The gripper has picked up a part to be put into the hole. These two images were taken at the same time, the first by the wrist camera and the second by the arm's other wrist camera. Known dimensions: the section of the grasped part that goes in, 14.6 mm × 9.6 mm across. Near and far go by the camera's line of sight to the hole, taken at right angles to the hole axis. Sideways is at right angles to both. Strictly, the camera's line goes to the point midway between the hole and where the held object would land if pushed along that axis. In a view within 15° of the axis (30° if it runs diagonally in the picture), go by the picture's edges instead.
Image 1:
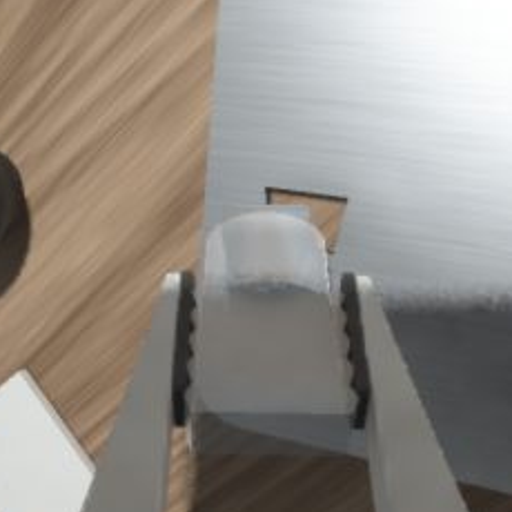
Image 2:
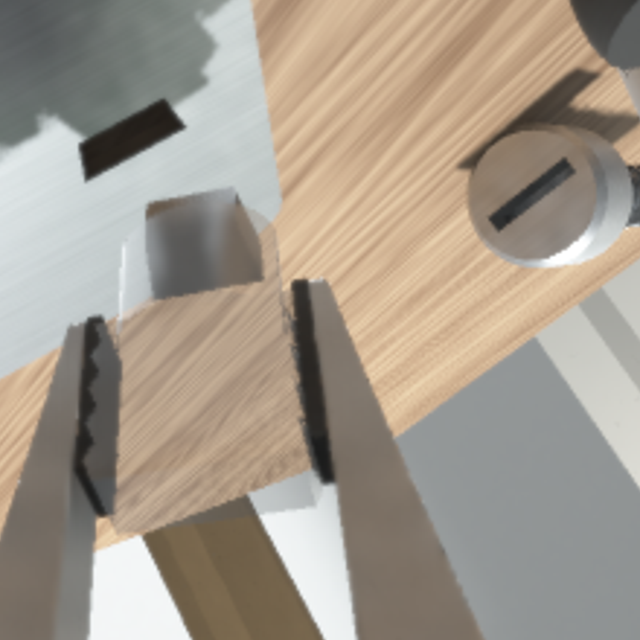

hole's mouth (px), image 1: x=303, y=221
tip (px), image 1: x=264, y=225
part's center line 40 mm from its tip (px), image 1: x=269, y=414
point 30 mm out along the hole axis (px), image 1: x=249, y=249
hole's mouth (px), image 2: x=128, y=138
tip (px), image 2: x=198, y=220
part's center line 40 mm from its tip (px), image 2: x=204, y=467
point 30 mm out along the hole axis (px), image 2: x=234, y=325
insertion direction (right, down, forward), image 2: [-0.44, -0.81, 0.39]
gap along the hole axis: 14.9 mm
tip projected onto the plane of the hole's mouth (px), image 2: x=147, y=132
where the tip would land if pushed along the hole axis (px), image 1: x=290, y=213
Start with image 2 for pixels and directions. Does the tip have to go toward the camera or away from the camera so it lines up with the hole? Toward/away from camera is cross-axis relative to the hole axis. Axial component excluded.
toward
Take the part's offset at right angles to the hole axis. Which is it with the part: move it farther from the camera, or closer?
Move it closer to the camera, 1.3 mm.
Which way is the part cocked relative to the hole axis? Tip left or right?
right
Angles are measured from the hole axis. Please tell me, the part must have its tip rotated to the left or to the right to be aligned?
To the left.
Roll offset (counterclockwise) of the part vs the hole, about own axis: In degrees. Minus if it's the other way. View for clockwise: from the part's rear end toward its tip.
-1
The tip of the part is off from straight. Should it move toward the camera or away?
toward
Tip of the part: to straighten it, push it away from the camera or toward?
Toward
